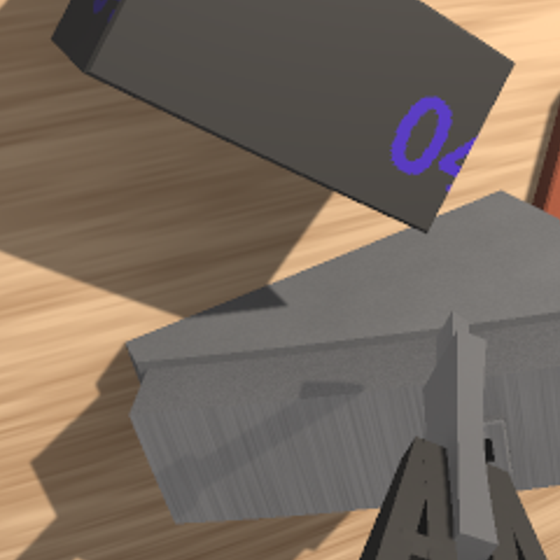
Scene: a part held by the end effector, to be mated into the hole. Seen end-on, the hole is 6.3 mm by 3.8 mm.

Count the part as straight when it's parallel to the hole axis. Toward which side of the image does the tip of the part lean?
Right
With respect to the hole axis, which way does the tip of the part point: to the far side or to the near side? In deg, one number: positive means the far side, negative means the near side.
0
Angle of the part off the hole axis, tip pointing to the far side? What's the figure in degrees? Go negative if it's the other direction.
0
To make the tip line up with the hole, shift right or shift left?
right
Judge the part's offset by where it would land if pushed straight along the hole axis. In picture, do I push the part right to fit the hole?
Yes
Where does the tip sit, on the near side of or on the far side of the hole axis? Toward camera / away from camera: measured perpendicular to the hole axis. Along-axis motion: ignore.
near side
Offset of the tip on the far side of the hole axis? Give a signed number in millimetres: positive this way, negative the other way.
-25.6
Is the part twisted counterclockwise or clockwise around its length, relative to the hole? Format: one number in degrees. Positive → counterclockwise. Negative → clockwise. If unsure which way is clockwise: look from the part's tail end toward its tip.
-34
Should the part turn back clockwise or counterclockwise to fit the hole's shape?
counterclockwise
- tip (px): [453, 327]
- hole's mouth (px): [480, 452]
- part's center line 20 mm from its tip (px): [454, 408]
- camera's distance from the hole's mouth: 15.6 cm
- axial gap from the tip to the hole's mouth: 0.2 mm
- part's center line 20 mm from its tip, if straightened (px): [459, 408]
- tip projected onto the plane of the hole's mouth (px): [453, 326]
